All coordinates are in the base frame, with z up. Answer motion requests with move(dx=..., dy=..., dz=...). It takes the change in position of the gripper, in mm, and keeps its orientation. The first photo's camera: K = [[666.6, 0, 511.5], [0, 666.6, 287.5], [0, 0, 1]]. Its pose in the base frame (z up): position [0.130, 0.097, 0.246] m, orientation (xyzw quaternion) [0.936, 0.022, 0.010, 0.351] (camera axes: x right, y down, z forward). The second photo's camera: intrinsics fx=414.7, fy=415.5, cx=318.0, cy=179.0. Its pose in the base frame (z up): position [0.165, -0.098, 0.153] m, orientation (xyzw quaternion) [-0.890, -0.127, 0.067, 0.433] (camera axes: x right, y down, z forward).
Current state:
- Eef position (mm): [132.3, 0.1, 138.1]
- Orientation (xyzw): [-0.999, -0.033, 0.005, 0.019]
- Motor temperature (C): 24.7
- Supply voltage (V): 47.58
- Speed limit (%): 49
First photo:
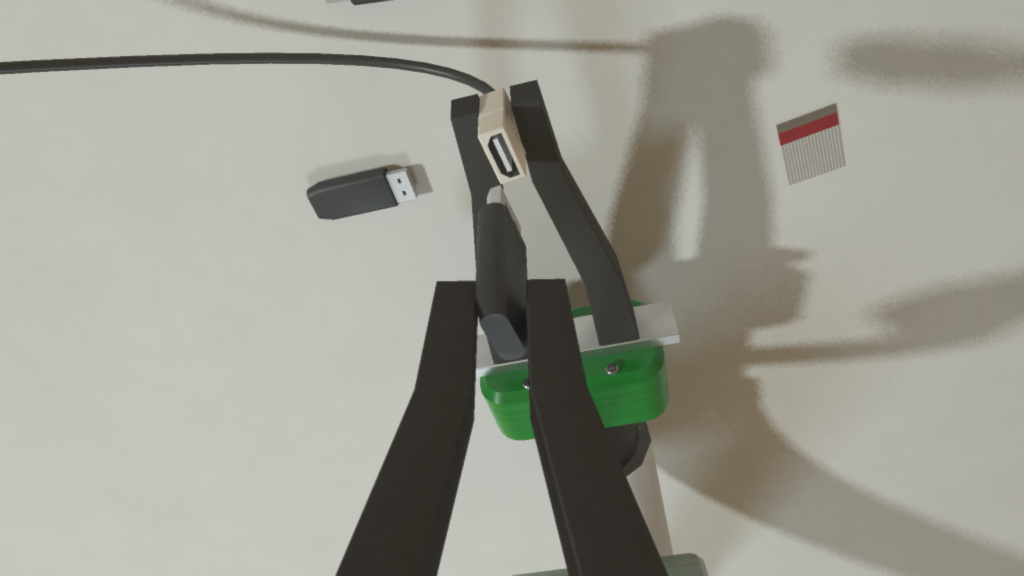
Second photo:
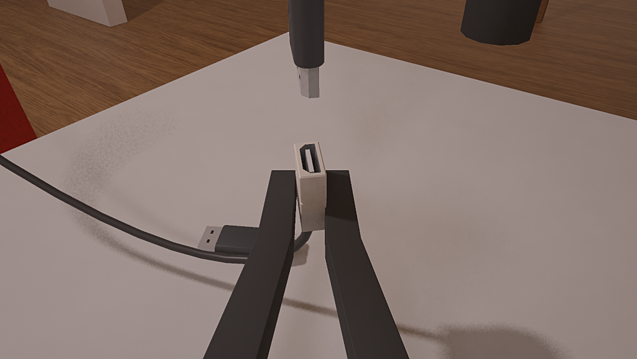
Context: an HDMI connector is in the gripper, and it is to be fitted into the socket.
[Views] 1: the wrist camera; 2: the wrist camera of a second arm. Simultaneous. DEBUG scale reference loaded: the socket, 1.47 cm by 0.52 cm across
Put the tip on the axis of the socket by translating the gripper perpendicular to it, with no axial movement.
move(dx=0.0, dy=0.0, dz=0.0)
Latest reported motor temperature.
24.7 C
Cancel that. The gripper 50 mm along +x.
move(dx=50.0, dy=0.0, dz=0.0)
